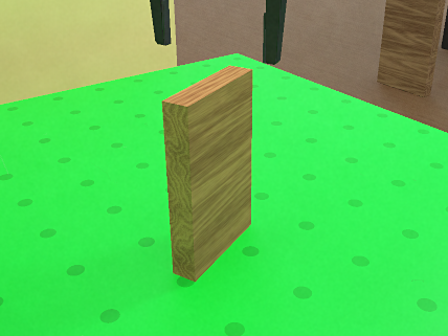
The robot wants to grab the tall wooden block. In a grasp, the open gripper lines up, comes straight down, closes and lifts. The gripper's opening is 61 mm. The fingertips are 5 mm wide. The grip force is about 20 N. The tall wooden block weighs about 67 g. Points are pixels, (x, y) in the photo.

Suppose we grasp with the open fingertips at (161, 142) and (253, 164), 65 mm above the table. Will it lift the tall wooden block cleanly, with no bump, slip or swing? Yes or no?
Yes
